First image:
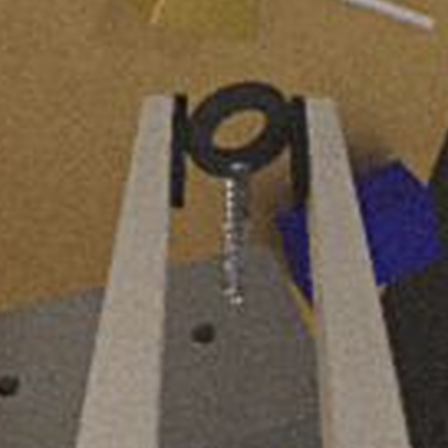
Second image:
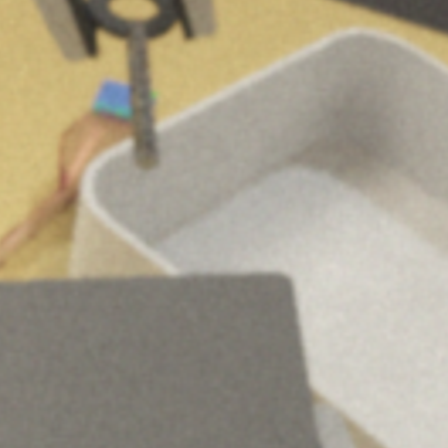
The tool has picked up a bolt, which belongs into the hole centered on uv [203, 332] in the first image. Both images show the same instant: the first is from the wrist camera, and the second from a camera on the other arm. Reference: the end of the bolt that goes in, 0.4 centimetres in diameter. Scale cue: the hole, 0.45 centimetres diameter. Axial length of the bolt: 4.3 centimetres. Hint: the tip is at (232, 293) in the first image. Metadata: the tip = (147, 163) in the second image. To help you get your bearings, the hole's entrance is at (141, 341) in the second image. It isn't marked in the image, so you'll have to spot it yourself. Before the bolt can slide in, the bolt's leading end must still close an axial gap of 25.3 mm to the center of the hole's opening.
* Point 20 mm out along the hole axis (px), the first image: (202, 271)
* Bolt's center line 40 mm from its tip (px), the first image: (240, 101)
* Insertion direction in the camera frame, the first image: [0.02, 0.70, 0.71]
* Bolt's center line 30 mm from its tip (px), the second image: (135, 26)
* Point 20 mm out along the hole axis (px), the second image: (128, 223)
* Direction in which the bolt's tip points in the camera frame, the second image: [0.00, 0.87, -0.49]
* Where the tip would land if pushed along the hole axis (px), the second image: (165, 314)
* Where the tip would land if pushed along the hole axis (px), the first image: (231, 370)

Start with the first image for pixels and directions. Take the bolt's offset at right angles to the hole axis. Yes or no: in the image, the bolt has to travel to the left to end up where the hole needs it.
Yes

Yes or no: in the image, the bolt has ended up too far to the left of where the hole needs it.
No

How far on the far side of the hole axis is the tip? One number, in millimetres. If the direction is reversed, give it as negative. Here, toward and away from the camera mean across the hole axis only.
-8.0

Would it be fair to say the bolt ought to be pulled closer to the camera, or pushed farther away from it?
pushed

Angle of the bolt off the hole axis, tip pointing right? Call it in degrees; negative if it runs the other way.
-1

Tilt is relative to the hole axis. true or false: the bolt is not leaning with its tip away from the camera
true

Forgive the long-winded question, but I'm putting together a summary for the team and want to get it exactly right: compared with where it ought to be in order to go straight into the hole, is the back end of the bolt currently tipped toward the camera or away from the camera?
Away

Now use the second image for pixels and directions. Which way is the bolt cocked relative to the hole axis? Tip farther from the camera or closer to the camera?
Closer
